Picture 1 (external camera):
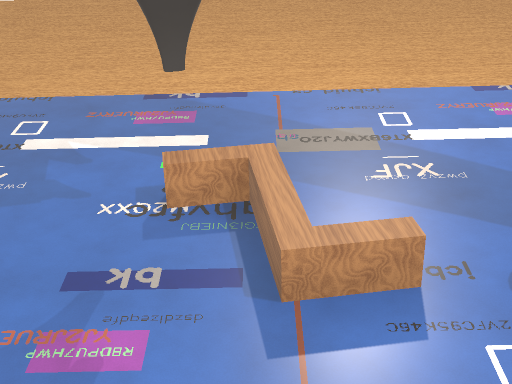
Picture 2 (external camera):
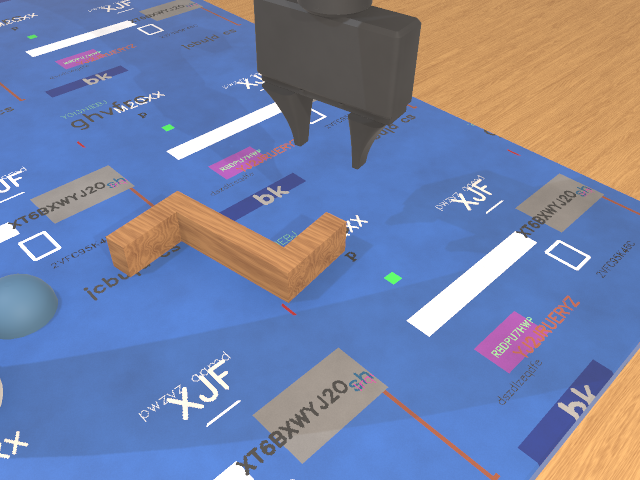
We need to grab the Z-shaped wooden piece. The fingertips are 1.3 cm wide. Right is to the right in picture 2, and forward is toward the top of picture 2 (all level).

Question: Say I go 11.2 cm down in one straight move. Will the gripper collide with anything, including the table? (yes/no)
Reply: yes
